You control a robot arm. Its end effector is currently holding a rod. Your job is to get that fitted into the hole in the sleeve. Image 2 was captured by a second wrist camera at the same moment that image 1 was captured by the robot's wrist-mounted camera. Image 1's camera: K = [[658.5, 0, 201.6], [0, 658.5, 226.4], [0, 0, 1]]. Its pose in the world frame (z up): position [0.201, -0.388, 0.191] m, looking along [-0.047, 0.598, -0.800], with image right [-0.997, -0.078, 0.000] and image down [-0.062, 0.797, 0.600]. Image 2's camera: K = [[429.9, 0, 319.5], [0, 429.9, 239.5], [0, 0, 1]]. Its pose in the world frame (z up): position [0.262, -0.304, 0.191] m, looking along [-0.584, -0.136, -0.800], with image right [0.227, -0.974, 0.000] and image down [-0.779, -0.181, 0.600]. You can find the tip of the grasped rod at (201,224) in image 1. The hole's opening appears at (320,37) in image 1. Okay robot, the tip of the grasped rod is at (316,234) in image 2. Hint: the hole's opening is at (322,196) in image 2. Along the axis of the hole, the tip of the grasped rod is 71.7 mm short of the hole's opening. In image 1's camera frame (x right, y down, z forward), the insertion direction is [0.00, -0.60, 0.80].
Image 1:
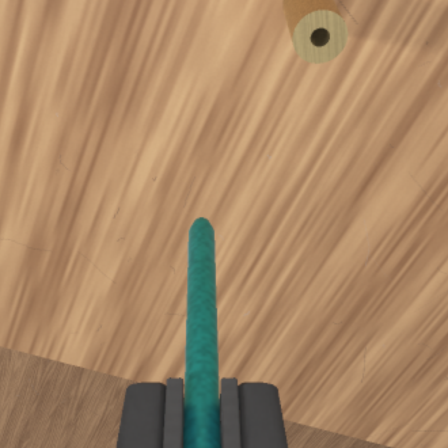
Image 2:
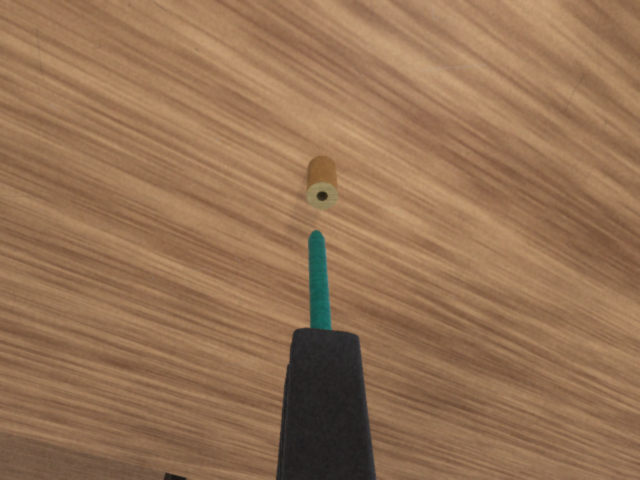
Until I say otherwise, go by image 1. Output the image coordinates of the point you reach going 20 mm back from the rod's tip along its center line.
(201,298)
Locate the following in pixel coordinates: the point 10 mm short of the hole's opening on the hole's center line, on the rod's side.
(326,52)
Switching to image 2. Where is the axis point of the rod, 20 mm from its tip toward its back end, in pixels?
(318,285)
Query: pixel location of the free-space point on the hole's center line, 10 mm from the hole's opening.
(322,208)
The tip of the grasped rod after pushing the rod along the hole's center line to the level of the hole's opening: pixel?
(317,129)
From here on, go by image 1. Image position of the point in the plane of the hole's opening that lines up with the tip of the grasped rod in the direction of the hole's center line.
(201,61)
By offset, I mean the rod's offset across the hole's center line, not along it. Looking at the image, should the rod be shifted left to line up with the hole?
No
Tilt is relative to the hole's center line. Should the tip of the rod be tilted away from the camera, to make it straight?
No
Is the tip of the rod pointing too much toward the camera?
No
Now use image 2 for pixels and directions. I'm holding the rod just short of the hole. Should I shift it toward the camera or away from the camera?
I should shift it away from the camera.
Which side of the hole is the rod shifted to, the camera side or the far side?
The camera side, 31.2 mm.
